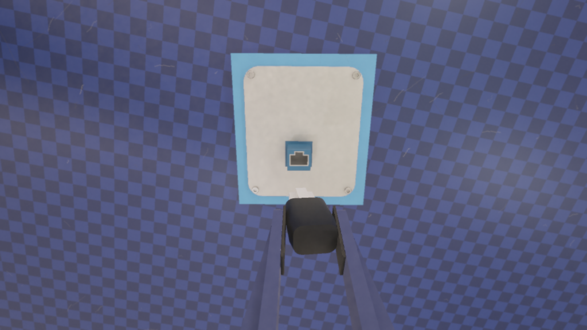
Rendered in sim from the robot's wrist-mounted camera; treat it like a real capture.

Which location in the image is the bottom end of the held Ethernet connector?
[300, 197]

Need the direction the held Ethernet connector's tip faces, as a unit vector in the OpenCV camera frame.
[-0.12, -0.27, 0.95]

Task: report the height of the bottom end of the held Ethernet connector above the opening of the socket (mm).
51

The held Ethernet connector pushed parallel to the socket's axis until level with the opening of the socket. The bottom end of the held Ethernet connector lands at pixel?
[298, 167]

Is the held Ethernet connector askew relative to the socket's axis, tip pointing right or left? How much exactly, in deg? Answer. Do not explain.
7° left

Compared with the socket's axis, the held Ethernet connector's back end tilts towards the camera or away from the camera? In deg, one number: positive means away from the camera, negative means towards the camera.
-1

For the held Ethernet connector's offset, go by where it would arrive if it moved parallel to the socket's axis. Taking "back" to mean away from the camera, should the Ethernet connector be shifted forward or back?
forward

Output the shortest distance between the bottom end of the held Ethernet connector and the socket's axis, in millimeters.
5
